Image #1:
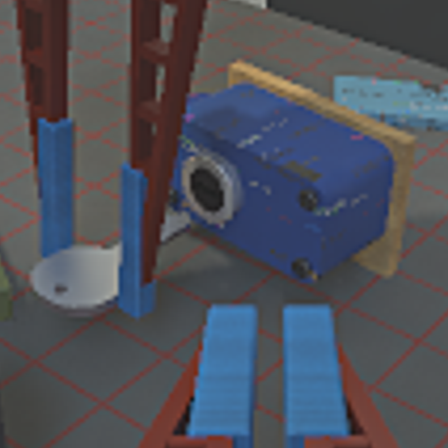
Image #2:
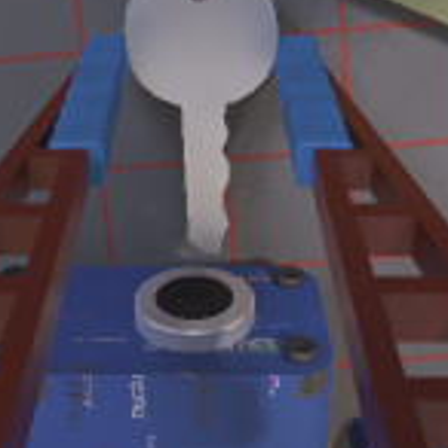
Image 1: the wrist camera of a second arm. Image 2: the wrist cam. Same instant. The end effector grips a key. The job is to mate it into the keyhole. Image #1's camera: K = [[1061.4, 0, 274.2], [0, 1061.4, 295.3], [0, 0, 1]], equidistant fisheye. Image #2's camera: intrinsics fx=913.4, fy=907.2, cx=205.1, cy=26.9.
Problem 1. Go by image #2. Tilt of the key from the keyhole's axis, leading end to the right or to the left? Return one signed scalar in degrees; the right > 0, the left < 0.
2.7
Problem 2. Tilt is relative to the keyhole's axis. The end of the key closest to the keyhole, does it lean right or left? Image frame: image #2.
It leans right.
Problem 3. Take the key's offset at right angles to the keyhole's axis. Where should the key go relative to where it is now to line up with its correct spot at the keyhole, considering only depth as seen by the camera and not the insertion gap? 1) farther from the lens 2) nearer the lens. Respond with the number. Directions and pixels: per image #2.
2
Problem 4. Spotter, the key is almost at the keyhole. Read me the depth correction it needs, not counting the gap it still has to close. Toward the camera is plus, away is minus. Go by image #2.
+8.5 mm
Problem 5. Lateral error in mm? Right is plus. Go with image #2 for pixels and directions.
3.3 mm
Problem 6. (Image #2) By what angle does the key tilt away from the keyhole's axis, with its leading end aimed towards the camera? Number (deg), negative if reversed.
0.8
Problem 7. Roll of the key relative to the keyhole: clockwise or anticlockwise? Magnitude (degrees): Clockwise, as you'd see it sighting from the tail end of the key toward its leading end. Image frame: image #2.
Unclear from this view: somewhere between 3.0° clockwise and 25.0° anticlockwise. A closer look or another angle would help.
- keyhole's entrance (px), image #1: (206, 190)
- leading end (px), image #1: (187, 216)
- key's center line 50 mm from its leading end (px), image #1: (62, 292)
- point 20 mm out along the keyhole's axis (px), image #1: (157, 215)
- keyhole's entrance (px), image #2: (194, 297)
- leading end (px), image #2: (212, 250)
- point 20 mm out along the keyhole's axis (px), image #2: (194, 196)
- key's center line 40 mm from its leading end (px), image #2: (201, 47)
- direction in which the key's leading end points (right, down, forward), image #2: [0.05, 0.96, 0.26]
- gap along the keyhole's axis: 4.6 mm
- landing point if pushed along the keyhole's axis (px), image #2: (212, 271)
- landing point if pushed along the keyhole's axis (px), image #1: (198, 210)
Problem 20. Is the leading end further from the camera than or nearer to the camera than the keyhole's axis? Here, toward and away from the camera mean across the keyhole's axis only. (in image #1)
further
